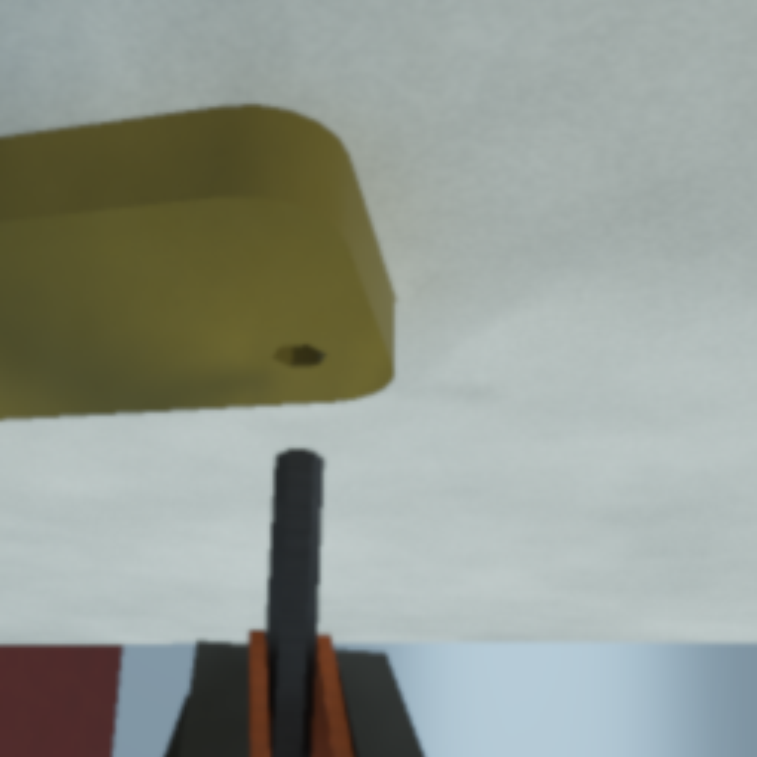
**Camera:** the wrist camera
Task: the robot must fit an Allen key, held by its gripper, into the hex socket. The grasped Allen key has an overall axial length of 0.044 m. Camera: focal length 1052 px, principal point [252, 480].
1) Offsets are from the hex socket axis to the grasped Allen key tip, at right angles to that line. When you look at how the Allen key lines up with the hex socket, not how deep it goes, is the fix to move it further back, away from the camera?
No
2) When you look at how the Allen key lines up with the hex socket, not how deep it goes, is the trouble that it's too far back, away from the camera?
Yes
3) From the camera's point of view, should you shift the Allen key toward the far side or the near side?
The near side
